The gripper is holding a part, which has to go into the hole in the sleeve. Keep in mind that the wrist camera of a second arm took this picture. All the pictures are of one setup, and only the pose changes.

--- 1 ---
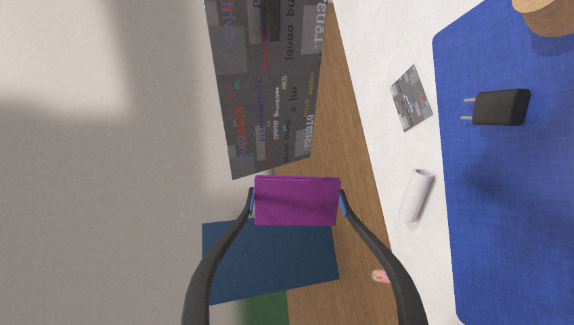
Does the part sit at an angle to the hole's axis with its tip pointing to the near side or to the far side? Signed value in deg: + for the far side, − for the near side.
16

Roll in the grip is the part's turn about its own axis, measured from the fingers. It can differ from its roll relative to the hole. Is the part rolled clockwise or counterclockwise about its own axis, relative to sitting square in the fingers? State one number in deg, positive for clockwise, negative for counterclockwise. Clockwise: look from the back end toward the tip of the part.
-28

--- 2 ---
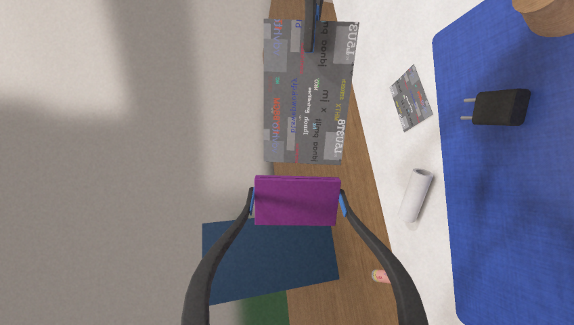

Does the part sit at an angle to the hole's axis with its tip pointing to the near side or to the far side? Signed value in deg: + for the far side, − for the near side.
0

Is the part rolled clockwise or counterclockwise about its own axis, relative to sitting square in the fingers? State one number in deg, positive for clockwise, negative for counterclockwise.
-23

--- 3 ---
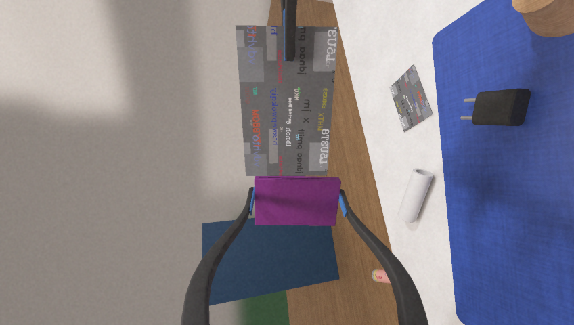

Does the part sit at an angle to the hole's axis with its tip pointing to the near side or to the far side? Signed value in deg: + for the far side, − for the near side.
1

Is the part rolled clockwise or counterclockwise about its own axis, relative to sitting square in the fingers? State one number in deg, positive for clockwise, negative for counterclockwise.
11

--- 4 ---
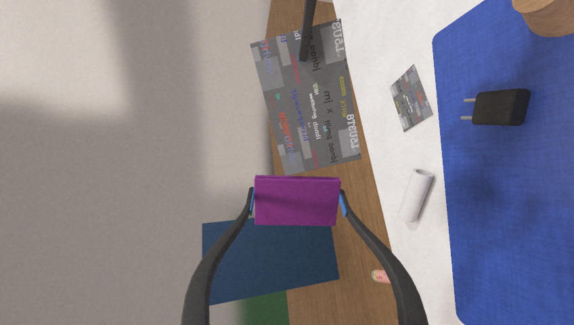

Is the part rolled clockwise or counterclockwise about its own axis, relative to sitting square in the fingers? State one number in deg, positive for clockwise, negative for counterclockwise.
0

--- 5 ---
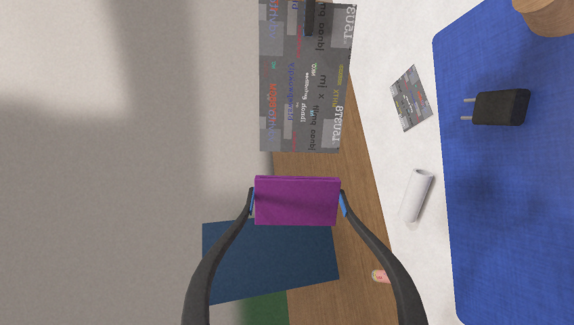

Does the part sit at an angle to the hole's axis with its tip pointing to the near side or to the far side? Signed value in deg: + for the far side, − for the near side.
0

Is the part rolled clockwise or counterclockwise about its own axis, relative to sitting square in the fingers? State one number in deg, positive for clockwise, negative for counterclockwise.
0

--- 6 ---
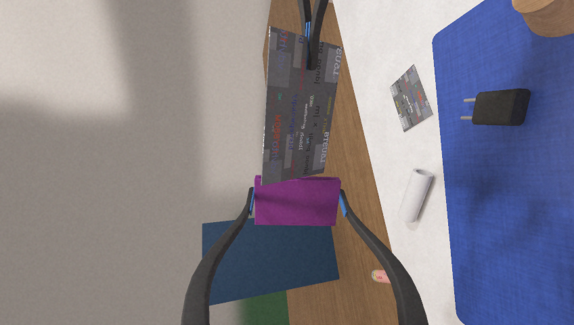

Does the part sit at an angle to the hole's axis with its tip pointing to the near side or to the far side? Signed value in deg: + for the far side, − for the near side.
-1

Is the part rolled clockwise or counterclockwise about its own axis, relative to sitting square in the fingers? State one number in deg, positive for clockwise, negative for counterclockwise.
0

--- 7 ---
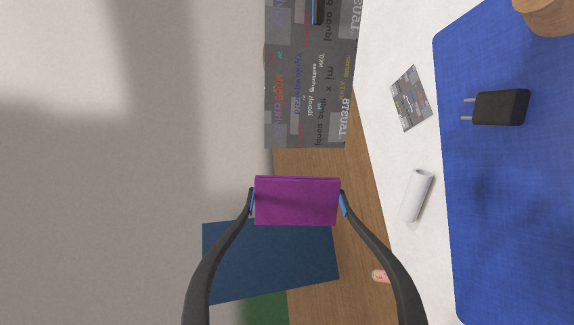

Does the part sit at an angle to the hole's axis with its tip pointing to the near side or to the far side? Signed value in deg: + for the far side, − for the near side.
-2

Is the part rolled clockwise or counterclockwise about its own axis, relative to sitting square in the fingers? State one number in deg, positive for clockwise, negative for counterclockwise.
14
